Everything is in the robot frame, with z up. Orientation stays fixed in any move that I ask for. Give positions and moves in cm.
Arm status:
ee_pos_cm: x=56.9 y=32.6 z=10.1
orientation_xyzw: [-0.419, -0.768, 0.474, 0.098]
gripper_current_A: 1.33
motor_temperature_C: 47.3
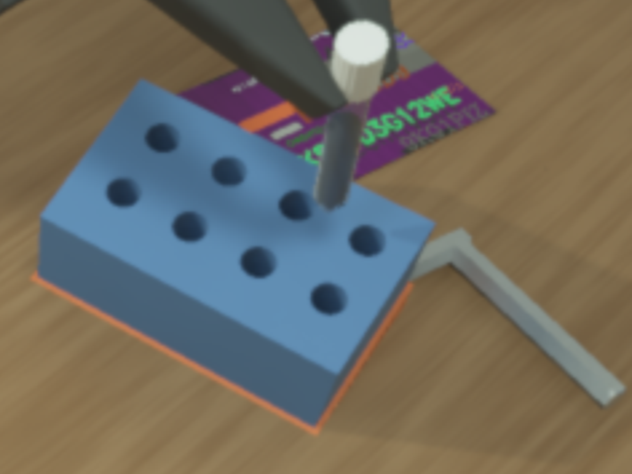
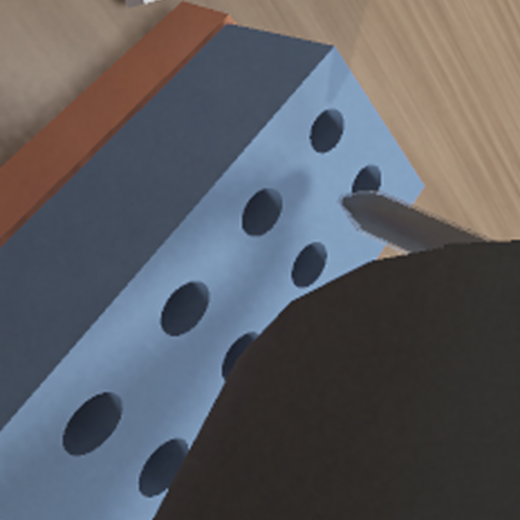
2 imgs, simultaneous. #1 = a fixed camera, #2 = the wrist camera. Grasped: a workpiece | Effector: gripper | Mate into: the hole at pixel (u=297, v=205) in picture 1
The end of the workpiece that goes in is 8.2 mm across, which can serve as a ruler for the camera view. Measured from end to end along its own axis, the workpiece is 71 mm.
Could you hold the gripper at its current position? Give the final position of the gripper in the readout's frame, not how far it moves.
x=56.9 y=32.6 z=10.1
